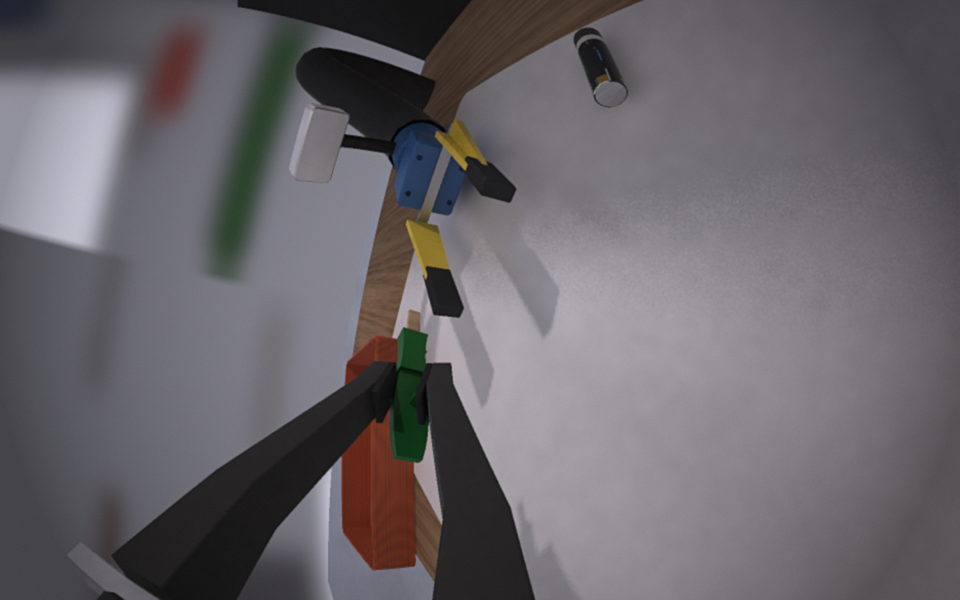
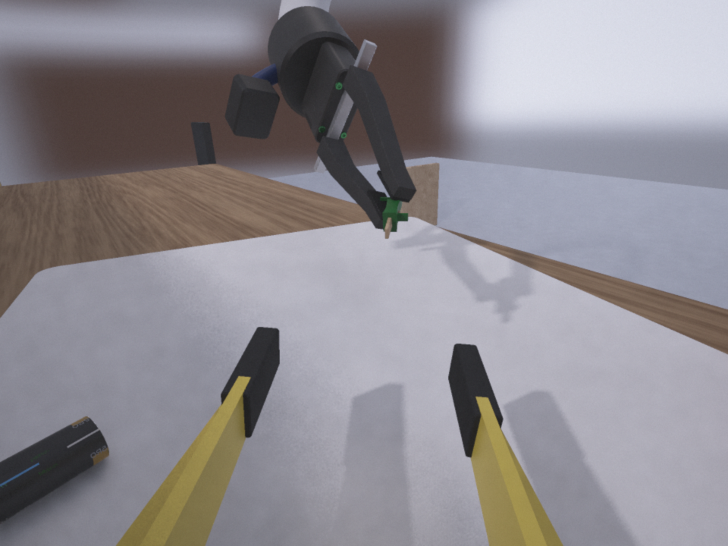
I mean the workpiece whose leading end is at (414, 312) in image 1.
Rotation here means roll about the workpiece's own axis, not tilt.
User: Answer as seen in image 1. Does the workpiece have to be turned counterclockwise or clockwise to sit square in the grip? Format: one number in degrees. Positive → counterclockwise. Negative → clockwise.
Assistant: 28.6

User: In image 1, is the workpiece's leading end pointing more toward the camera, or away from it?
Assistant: Away

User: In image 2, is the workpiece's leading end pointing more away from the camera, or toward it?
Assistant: Toward

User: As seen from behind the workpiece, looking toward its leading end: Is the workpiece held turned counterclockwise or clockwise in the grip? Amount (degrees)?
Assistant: Clockwise, 28.6°
